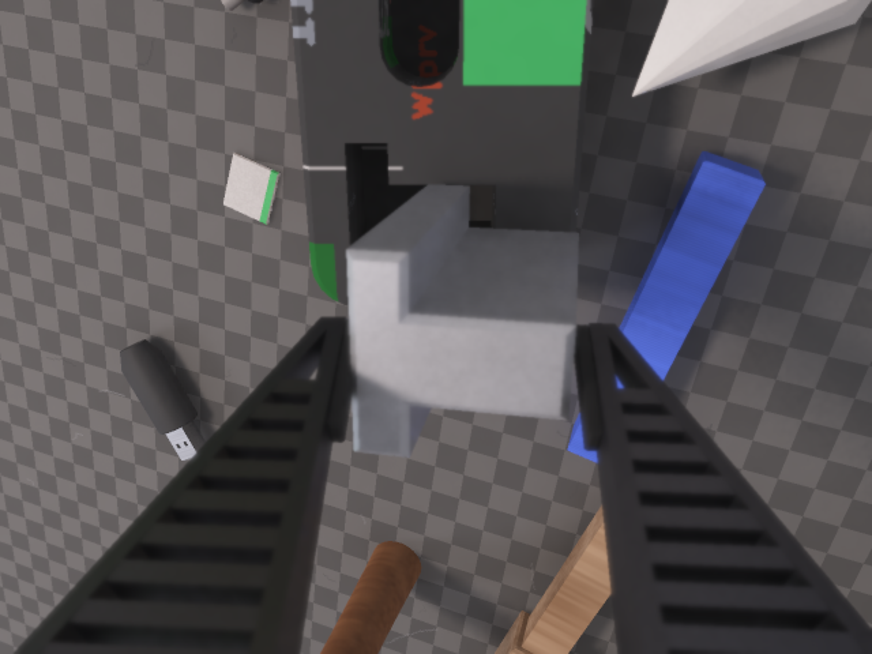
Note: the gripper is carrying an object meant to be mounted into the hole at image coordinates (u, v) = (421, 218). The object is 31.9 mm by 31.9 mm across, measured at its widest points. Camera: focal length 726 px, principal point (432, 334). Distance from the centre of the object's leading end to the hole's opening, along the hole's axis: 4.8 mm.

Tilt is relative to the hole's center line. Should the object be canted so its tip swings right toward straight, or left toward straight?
Left
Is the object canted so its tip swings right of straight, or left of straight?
Right
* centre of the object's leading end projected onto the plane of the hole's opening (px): (500, 253)
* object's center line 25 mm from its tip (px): (487, 294)
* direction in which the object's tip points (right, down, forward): [0.19, -0.35, 0.92]
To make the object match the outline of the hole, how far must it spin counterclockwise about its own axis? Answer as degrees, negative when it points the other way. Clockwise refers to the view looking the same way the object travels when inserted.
0
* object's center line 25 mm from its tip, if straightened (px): (507, 301)
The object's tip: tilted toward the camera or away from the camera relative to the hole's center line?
away
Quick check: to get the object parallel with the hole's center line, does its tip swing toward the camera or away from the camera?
toward
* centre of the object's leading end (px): (501, 260)
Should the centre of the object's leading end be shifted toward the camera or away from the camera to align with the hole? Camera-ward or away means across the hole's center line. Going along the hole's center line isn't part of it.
toward
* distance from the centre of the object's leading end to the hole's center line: 19 mm
